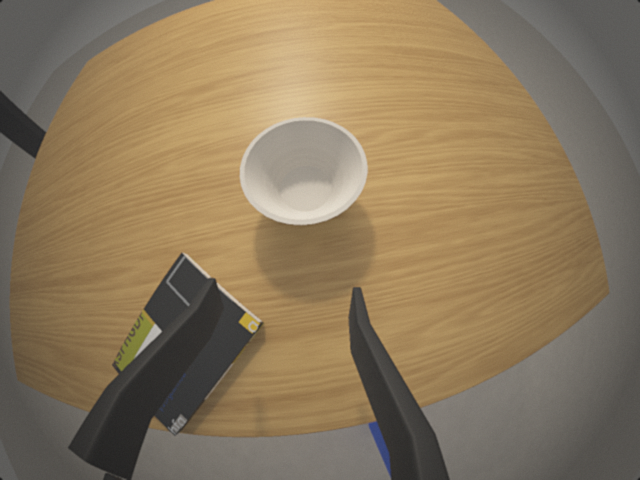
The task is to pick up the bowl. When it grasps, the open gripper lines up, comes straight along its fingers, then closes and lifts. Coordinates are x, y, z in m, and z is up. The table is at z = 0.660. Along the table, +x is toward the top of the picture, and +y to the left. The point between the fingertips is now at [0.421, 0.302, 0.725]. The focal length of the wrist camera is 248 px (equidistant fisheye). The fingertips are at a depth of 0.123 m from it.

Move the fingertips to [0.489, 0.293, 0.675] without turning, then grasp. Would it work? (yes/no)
no
